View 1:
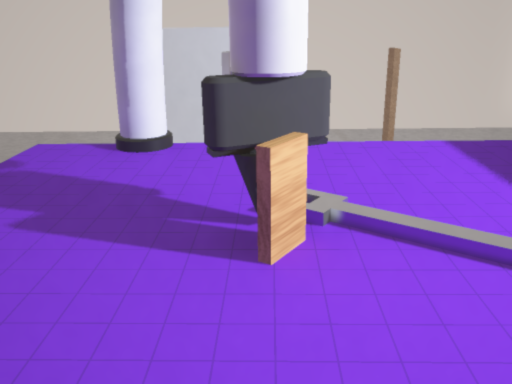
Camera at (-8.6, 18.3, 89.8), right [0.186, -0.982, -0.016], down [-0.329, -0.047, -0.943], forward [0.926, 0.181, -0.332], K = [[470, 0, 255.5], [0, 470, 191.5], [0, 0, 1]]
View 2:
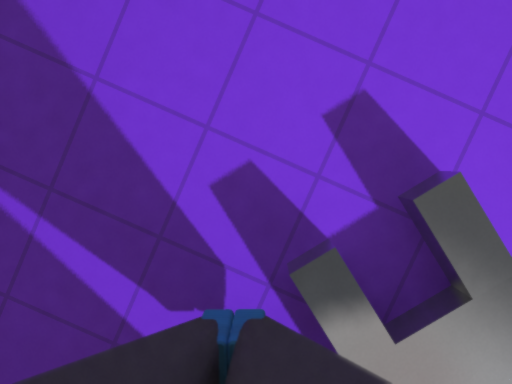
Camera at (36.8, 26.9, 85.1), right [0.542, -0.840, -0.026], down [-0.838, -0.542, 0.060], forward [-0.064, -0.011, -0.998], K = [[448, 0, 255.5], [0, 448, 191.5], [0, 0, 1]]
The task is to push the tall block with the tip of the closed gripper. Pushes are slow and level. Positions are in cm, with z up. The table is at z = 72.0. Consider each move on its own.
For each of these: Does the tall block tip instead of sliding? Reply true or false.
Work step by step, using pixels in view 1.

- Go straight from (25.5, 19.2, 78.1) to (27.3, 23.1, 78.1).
Center of mass: (282, 197)
Path: (330, 189) to (282, 180)
The push is 6.1 cm up, and the edge of the base is 0.7 cm past the center of mass.
Tipping takes table friction over about 0.1, and most tables have more.
Answer: true

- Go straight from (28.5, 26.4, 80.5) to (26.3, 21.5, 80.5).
Center of mass: (282, 197)
Path: (245, 146) to (301, 154)
The push is 8.5 cm up, and the edge of the base is 0.6 cm past the center of mass.
Tipping takes table friction over about 0.1, and most tables have more.
Answer: true
